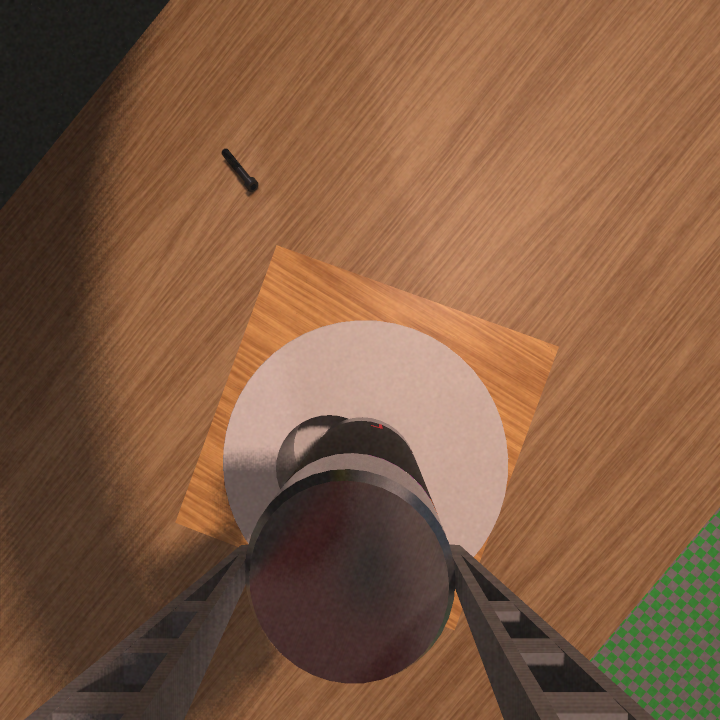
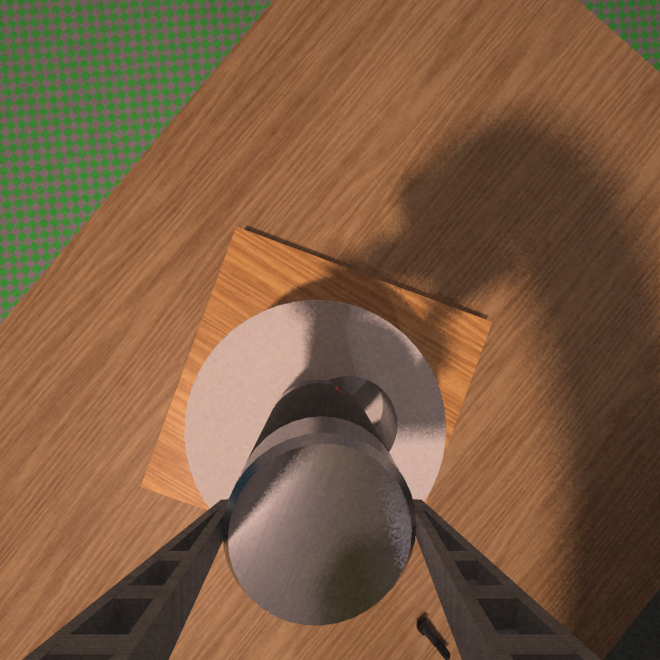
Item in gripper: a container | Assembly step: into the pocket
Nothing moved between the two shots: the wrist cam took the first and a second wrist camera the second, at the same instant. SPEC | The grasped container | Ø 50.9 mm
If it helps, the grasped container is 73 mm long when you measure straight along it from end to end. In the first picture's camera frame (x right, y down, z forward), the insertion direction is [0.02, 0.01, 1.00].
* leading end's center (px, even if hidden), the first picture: [362, 469]
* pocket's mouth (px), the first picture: [329, 468]
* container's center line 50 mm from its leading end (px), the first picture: [354, 526]
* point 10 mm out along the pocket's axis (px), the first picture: [326, 476]
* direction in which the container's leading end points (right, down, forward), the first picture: [0.06, 0.01, 1.00]
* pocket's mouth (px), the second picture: [348, 425]
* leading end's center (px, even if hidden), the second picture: [317, 426]
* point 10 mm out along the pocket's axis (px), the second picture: [350, 432]
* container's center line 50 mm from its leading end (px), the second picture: [319, 481]
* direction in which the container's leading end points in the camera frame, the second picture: [-0.06, -0.01, 1.00]
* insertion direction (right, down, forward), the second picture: [-0.02, -0.01, 1.00]
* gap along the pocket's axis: 1 mm
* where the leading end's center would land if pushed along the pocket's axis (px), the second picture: [317, 426]
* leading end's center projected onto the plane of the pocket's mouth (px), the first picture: [362, 468]
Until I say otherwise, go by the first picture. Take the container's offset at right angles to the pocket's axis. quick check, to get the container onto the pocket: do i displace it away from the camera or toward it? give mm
away from the camera, 3 mm
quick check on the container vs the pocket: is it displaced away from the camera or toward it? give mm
toward the camera, 3 mm
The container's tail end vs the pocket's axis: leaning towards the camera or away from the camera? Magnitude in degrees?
0 degrees
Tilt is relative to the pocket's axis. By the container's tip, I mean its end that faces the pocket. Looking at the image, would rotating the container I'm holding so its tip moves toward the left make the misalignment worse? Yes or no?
No
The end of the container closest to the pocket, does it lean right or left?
It leans right.
